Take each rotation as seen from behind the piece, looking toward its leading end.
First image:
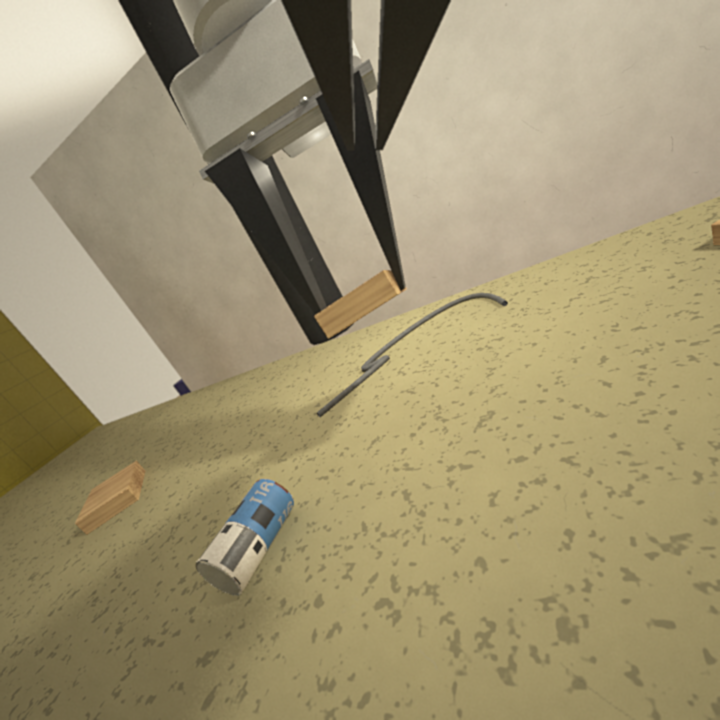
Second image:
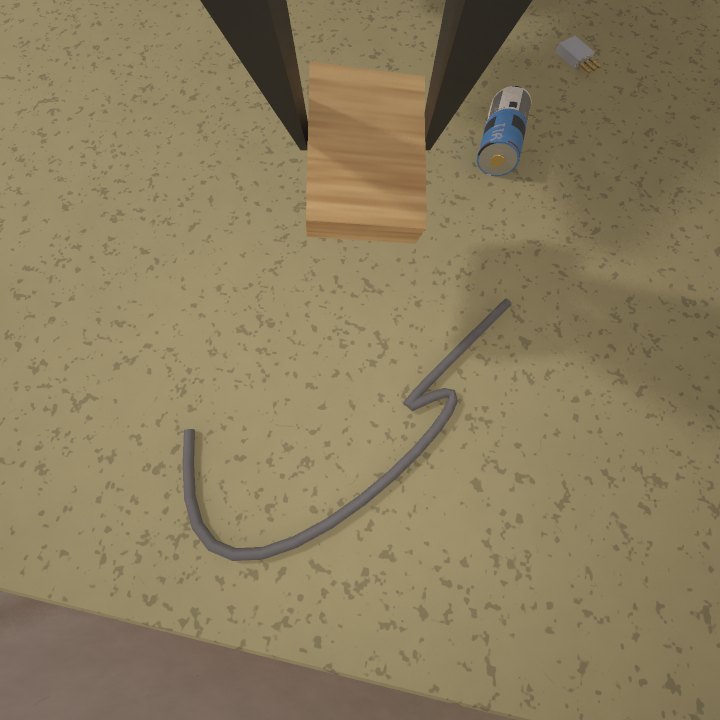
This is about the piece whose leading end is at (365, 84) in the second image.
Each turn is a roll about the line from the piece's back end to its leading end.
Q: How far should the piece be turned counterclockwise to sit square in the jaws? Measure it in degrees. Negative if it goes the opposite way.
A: +8
